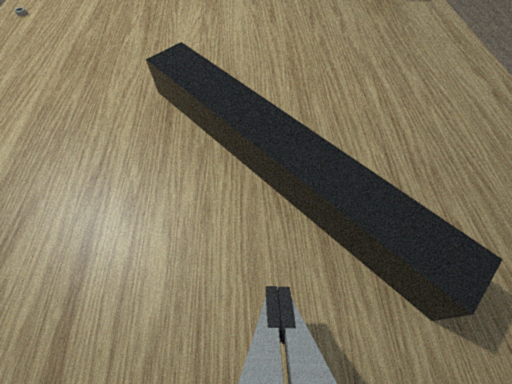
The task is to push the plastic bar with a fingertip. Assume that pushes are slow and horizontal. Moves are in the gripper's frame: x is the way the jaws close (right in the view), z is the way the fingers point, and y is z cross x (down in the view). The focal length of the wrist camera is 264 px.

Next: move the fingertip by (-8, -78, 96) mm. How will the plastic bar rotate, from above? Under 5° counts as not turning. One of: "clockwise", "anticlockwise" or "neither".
clockwise

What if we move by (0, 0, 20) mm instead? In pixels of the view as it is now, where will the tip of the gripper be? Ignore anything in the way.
(274, 266)

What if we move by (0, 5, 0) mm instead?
(277, 301)

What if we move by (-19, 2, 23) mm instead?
(240, 266)

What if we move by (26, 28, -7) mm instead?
(329, 351)

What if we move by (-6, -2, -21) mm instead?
(266, 326)
